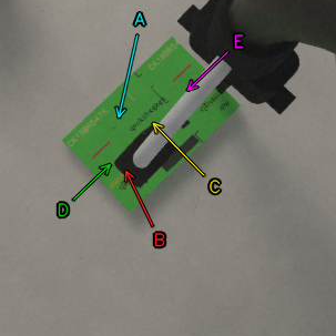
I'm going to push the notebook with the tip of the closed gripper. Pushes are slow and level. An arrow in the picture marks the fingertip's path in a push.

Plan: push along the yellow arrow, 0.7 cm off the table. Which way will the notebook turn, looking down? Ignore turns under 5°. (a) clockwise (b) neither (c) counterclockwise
b
